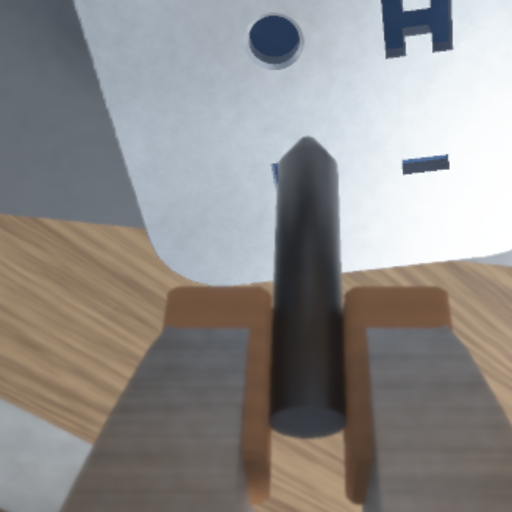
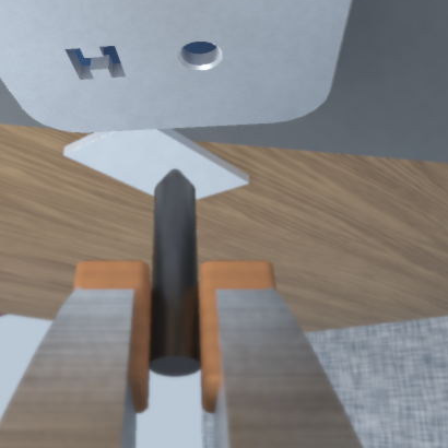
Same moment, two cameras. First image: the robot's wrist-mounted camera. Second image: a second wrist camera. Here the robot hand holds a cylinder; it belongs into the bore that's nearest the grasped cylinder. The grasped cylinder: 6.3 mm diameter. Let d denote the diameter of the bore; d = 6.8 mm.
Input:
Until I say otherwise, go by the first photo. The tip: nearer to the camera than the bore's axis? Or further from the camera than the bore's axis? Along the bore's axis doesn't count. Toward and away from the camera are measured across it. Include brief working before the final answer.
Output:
The first photo: tip at [307, 142], bore at [273, 42]
The second photo: tip at [174, 173], bore at [200, 56]
Let g be the gap along the axis, d the offset away from the first photo's camera, and s the offset to the right in the first photo
s ≈ 4.0 mm
In the first photo it looks 10.3 mm out along the axis: 0.37 g + 0.93 d - 0.05 s = 10.3
In the second photo it looks 17.6 mm out along the axis: 0.79 g - 0.61 d - 0.04 s = 17.6
Solving: g = 23.9 mm, d = 1.8 mm
Answer: further

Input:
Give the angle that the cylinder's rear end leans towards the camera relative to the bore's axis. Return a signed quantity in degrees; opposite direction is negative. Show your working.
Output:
If it were straight, the cylinder would be seen about 29° from end-on
It's seen about 46° from end-on
Its rear end leans 46 - 29 = 17° further from the camera, so its tip points nearer to the camera
Answer: -17

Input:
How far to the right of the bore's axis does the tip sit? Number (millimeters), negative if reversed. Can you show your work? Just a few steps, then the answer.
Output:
Tip at [307, 142], bore at [273, 42]
Gap along the axis ≈ 23.9 mm
Pushed straight in, it lands at [304, 55]
Its miss has a component of 30.3 px to the right
Scale that way ≈ 7.56 px/mm
Offset = 30.3 / 7.56 = 4.0 mm
Answer: 4.0
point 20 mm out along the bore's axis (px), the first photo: [270, 110]
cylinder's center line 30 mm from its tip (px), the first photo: [307, 408]
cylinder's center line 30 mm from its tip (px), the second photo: [174, 356]
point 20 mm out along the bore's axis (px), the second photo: [199, 156]
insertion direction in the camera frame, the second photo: [0.02, -0.92, 0.38]
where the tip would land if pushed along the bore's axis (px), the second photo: [177, 49]

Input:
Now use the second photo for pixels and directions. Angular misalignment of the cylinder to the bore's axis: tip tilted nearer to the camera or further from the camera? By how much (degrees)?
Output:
further, 17 degrees

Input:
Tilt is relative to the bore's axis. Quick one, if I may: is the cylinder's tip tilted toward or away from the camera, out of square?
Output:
Away
